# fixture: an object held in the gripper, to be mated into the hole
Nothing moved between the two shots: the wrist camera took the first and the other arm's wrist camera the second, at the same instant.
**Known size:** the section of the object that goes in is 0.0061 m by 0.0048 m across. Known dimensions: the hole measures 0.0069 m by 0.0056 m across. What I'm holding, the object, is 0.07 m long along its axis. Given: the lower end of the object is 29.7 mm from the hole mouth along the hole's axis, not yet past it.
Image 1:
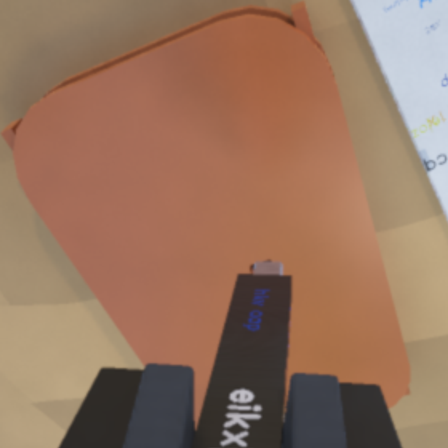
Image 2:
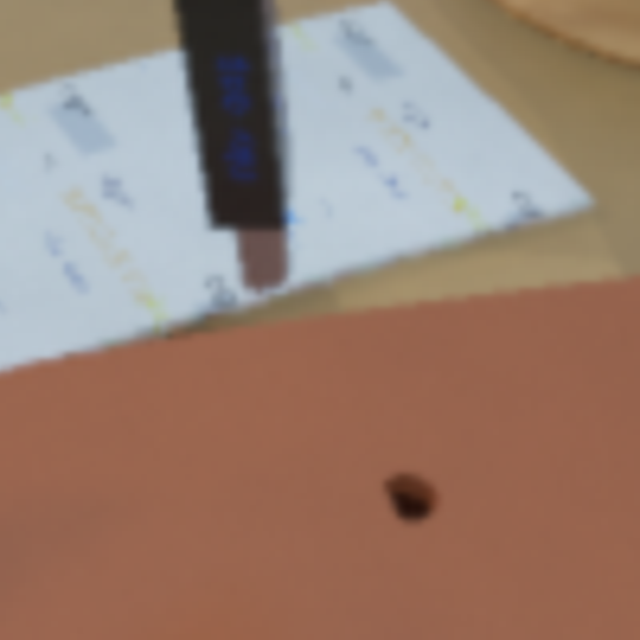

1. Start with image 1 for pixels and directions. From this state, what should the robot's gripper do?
Swing the object's back end 3 deg right and 8 deg farther from the camera, pivoting on its leading end. Turn it 20 deg counterclockwise, as seen from its back end. Move the object 0.14 cm left and 1.88 cm farther from the camera. Then push it straight in.

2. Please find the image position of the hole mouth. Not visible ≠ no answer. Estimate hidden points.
[262, 268]

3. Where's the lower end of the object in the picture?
[268, 269]

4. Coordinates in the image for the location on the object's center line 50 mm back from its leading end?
[242, 433]

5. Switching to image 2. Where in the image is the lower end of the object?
[261, 272]

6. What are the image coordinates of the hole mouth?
[408, 497]

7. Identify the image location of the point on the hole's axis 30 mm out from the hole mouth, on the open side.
[448, 302]

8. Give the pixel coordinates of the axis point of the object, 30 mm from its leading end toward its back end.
[230, 28]

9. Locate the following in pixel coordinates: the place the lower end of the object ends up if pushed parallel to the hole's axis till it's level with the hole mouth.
[245, 468]

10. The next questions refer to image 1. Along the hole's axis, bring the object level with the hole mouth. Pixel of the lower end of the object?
[269, 203]

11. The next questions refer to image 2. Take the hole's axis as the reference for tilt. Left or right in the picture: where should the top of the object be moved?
Right

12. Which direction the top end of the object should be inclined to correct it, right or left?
It should be inclined to the right.
